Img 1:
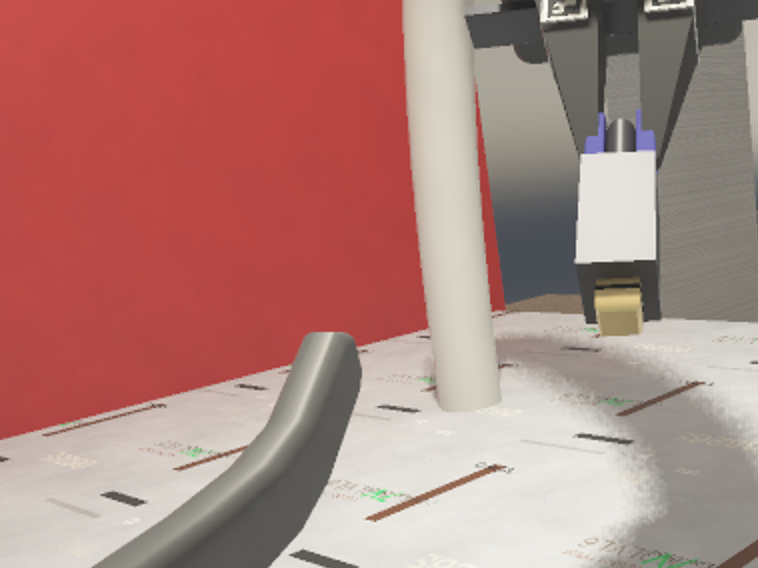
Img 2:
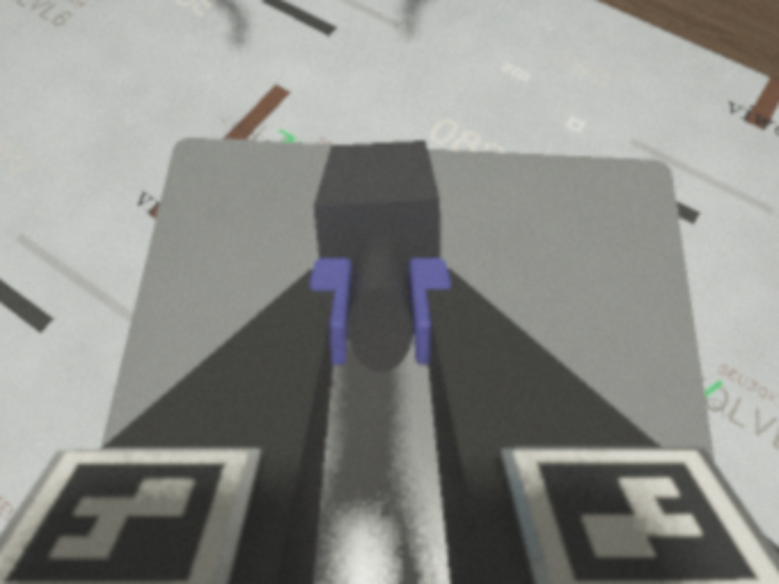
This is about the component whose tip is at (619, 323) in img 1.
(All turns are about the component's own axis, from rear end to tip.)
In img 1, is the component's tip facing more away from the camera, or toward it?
Toward
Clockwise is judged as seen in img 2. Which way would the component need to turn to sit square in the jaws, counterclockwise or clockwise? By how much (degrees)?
3.1 degrees clockwise
